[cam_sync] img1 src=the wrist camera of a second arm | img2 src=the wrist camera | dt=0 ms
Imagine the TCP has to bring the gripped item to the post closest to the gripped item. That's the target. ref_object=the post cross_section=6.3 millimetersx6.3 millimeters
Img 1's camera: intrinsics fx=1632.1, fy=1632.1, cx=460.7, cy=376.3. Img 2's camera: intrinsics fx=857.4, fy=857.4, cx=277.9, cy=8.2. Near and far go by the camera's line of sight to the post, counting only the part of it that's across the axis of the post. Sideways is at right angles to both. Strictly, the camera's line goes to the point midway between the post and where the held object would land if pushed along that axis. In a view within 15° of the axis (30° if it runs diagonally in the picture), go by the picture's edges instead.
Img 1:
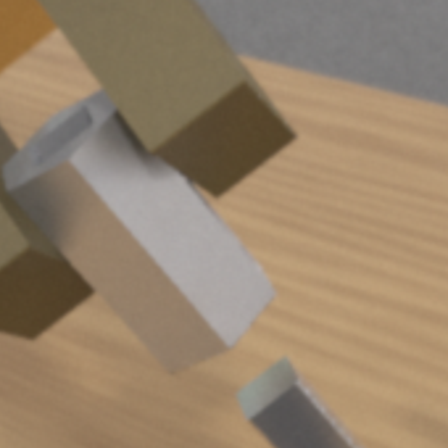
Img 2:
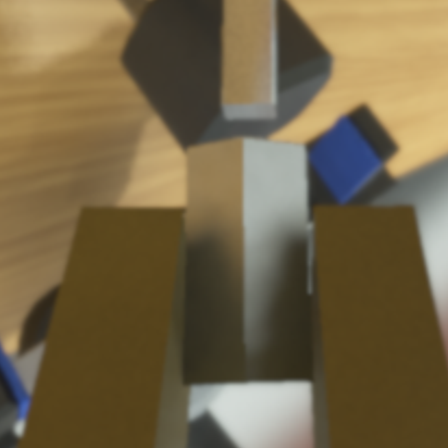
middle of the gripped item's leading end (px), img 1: (218, 321)
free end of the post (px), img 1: (266, 387)
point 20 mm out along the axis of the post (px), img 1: (136, 240)
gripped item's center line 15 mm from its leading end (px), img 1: (122, 209)
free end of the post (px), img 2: (249, 111)
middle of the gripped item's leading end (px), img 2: (247, 152)
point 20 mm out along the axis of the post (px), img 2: (249, 282)
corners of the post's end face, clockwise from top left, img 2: (221, 104), (275, 103), (275, 118), (225, 119)
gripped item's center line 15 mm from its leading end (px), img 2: (249, 291)
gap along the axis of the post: 0.64 cm
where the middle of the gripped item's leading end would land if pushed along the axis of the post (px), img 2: (247, 98)
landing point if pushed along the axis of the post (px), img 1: (256, 365)

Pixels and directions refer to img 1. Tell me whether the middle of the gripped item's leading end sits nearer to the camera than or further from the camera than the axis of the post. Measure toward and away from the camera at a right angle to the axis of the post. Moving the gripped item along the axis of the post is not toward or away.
further

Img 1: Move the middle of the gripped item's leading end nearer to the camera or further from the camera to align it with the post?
nearer

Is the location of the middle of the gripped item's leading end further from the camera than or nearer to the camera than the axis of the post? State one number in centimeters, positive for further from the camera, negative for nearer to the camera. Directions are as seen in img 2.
-0.53

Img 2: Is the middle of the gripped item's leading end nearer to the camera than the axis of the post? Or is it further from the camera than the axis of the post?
nearer
